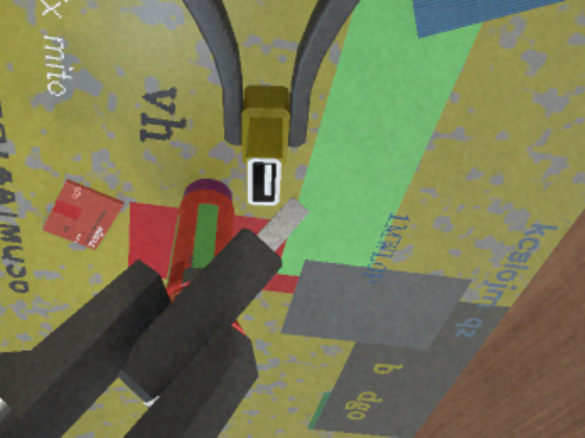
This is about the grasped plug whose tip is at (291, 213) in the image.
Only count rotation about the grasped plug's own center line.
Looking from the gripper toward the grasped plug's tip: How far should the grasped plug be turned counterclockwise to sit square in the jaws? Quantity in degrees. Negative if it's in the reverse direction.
26
